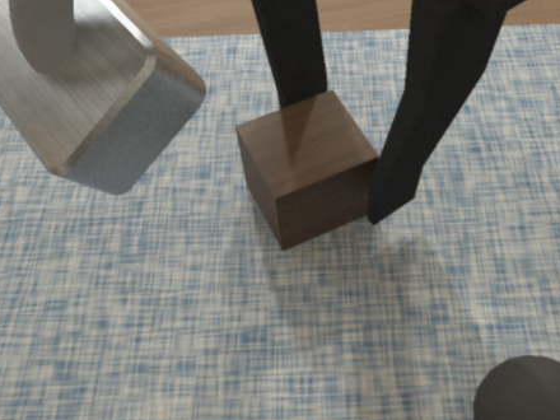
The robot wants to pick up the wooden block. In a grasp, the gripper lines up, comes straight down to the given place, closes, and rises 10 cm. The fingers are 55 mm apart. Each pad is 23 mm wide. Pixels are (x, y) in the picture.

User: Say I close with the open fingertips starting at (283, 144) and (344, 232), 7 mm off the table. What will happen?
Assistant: It's held firmly, and lifts cleanly.
